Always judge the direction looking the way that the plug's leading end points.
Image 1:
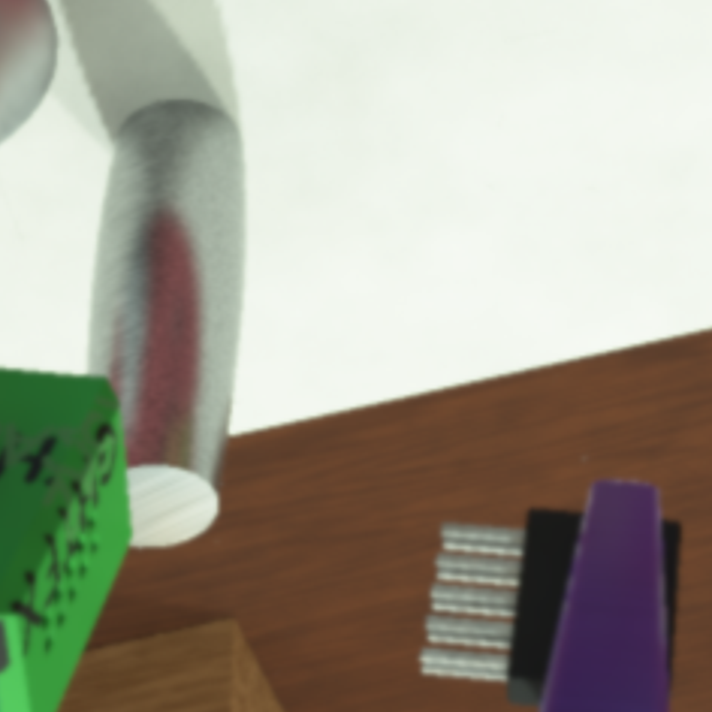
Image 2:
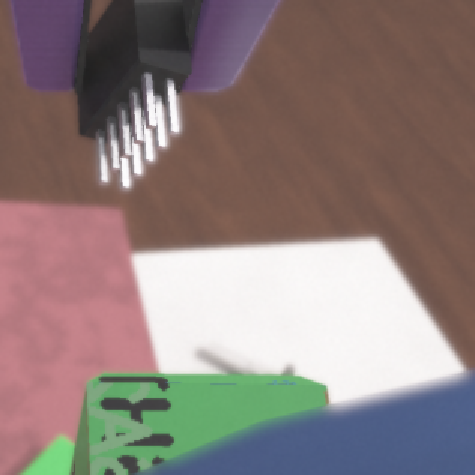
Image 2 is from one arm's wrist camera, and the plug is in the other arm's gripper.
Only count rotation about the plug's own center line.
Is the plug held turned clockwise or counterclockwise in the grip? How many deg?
22° counterclockwise

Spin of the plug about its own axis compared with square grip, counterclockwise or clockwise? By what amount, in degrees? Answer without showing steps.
22° counterclockwise
